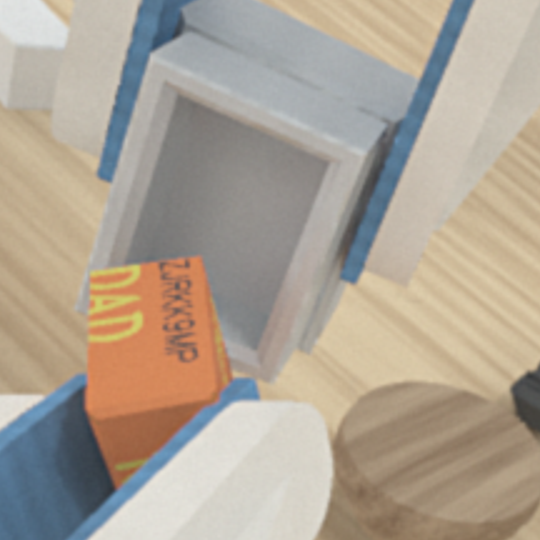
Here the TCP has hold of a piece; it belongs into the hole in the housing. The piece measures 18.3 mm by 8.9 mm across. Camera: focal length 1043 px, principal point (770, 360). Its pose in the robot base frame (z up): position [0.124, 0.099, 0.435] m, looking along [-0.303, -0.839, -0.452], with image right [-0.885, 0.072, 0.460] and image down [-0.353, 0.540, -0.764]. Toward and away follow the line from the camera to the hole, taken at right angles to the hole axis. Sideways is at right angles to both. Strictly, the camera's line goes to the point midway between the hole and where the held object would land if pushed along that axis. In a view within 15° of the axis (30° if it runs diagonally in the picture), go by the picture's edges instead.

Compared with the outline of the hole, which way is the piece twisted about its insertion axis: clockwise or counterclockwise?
It's twisted counterclockwise.
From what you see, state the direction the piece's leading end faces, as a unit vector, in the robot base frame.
[0.38, -0.92, -0.07]
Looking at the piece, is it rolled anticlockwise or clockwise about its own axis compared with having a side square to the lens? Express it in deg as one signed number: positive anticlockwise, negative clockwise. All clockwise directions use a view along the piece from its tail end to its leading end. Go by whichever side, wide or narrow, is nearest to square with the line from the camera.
10
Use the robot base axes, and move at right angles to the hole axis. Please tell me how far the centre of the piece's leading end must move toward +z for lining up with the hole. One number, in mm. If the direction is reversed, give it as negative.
9.3
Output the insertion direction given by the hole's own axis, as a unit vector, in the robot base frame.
[0.00, -1.00, -0.06]
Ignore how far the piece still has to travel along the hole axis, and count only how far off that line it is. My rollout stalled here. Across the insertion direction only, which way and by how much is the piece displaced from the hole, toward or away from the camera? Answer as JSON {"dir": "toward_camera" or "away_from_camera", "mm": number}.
{"dir": "away_from_camera", "mm": 8.8}
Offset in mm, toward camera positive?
-8.8 mm
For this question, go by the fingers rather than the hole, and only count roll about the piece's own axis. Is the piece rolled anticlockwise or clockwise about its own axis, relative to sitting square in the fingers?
clockwise
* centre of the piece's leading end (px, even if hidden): (171, 340)
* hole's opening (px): (215, 235)
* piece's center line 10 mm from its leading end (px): (175, 402)
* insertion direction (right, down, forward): [-0.10, -0.49, 0.86]
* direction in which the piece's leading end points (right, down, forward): [-0.43, -0.58, 0.69]
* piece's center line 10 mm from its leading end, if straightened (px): (126, 393)
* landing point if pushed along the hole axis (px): (194, 312)
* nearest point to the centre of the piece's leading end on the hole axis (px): (192, 259)
